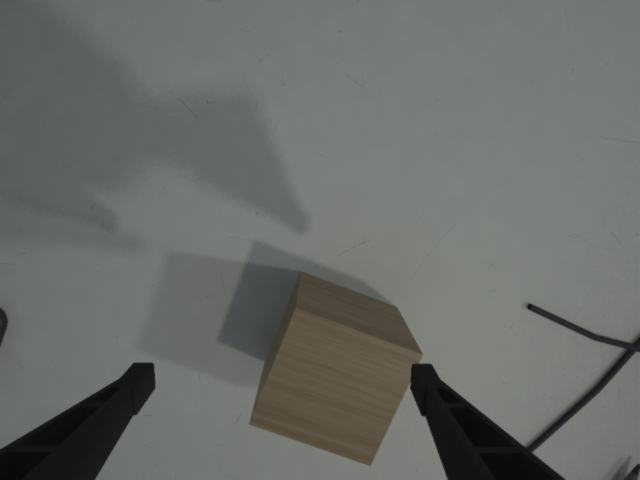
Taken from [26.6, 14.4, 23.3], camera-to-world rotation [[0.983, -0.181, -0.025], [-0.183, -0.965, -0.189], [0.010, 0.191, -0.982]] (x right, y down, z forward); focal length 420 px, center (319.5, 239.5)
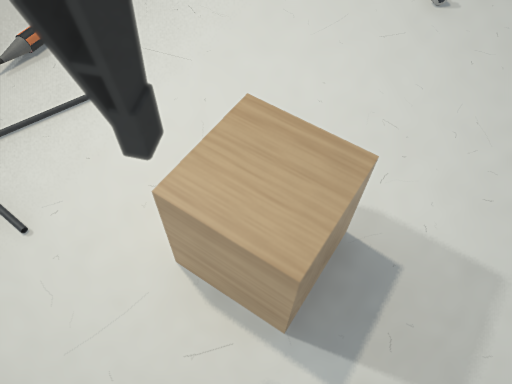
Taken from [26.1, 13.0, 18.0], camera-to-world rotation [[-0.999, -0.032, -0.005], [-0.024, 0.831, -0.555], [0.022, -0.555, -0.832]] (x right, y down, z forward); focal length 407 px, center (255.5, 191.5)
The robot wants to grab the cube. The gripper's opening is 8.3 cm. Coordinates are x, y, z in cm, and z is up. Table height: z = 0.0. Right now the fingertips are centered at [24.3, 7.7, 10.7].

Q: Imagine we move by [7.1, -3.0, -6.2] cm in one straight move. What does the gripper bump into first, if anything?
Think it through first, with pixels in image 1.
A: Path of the gripper's tip: [283, 376] to [451, 340]
Height above the table: 10.7 cm to 4.5 cm
After 7.5 cm, a finger hits the cube at [326, 337].
Answer: The cube
